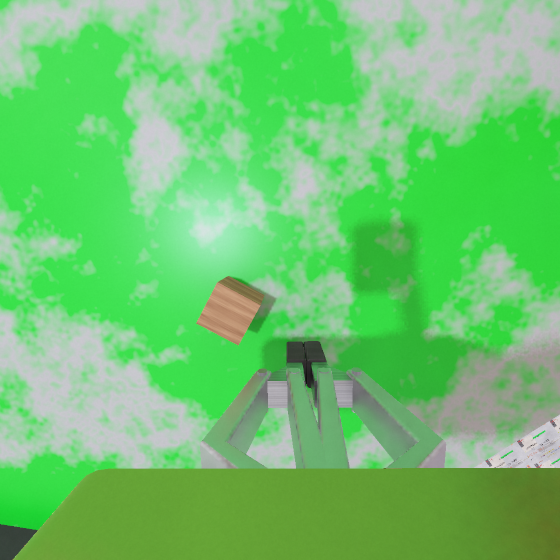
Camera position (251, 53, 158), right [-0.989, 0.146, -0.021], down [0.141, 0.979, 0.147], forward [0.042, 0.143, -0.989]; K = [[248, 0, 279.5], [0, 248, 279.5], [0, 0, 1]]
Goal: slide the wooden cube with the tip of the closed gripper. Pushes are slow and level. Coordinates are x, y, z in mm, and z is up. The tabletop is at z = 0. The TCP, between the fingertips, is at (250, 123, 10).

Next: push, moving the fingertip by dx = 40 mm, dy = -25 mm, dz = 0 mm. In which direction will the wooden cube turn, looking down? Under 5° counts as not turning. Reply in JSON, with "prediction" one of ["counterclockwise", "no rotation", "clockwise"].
{"prediction": "clockwise"}
